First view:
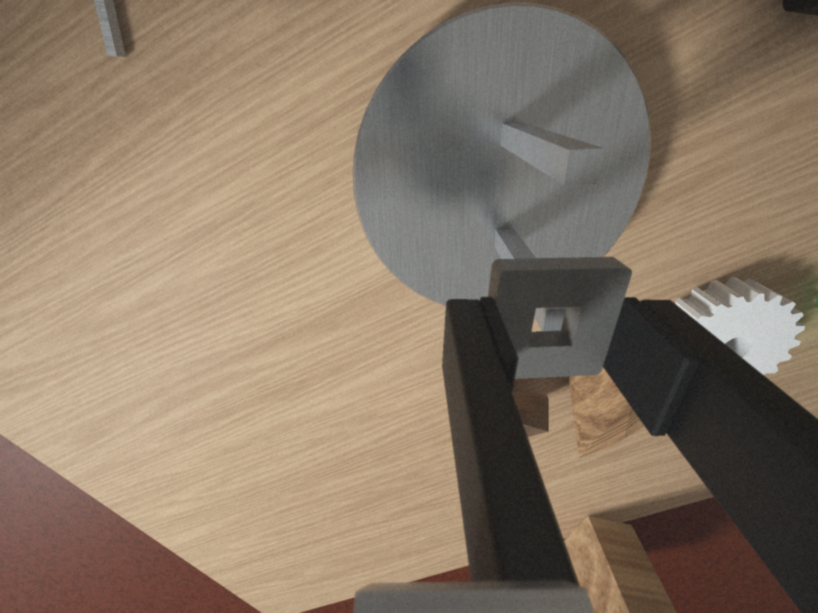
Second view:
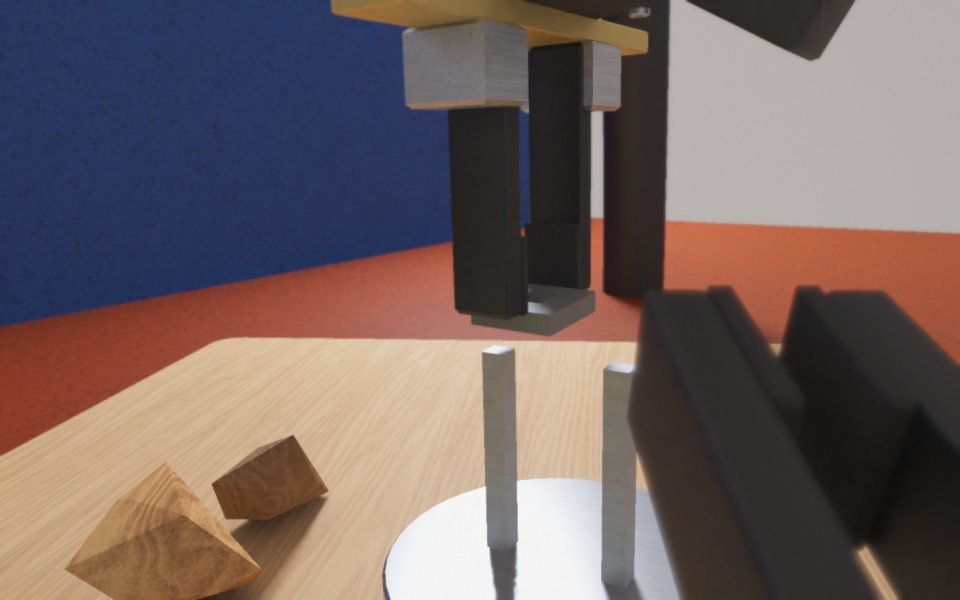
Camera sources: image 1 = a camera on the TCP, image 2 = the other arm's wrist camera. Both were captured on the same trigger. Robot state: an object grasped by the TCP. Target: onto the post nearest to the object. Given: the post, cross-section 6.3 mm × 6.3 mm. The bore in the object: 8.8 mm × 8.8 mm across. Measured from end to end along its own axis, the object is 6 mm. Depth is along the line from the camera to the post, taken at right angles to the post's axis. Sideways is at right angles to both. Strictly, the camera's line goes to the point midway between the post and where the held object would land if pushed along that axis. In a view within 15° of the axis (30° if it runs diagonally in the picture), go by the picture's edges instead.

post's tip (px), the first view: [558, 320]
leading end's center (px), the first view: [543, 312]
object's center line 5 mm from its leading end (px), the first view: [553, 326]
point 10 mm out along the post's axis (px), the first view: [575, 346]
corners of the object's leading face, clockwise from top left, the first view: [491, 258], [617, 255], [587, 358], [479, 363]
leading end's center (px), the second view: [534, 318]
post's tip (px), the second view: [498, 349]
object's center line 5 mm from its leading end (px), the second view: [533, 299]
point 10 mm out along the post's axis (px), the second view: [497, 312]
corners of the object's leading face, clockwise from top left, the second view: [469, 324], [519, 301], [597, 311], [551, 337]
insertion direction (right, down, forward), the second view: [0.02, 0.98, 0.21]
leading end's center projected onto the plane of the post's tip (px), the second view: [534, 347]
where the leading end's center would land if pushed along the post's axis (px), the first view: [532, 294]

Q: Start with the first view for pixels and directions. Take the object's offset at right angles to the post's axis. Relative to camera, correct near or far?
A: Far

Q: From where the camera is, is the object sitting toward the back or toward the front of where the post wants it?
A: front

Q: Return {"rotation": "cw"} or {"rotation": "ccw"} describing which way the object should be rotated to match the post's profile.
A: {"rotation": "ccw"}

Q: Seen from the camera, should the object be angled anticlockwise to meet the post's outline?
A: Yes

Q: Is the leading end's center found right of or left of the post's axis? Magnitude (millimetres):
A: 1.6 mm left

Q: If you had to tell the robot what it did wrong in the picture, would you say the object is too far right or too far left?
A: I'd say it's too far left.

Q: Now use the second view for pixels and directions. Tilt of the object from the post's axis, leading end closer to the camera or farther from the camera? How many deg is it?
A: 3° farther

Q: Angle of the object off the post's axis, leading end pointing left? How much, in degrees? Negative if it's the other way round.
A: -2

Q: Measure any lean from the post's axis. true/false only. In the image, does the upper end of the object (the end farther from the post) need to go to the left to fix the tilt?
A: false
